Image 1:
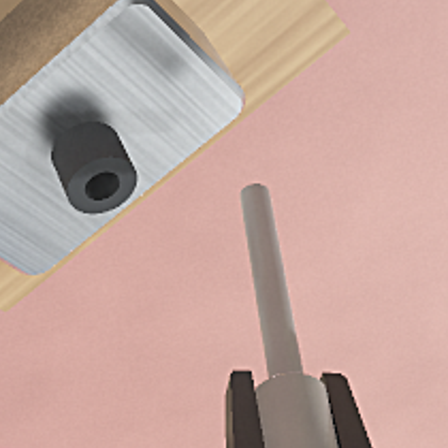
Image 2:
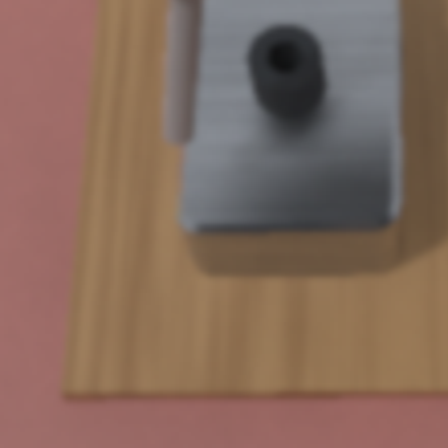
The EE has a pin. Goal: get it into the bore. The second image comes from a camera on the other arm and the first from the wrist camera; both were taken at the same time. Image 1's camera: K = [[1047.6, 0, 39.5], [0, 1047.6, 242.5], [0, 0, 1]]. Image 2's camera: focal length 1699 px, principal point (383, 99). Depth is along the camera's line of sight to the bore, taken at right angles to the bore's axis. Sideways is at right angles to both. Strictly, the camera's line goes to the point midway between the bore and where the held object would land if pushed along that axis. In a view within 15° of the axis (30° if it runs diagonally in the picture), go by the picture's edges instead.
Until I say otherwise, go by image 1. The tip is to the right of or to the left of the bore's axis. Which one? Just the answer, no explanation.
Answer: right
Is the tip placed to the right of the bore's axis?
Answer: yes
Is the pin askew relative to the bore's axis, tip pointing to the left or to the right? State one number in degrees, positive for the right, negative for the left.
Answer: 15
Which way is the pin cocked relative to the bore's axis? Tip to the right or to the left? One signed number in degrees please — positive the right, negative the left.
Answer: 15
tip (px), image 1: (254, 194)
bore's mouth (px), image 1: (102, 186)
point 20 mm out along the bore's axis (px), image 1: (146, 281)
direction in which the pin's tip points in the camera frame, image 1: [0.03, -0.72, 0.70]
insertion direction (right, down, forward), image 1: [-0.25, -0.68, 0.69]
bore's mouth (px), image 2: (284, 56)
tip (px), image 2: (178, 133)
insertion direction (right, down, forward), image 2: [0.04, 0.47, 0.88]
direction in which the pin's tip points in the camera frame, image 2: [-0.13, 0.65, 0.75]
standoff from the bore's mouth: 8.1 mm
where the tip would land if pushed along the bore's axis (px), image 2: (187, 159)
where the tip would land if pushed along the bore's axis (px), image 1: (233, 160)
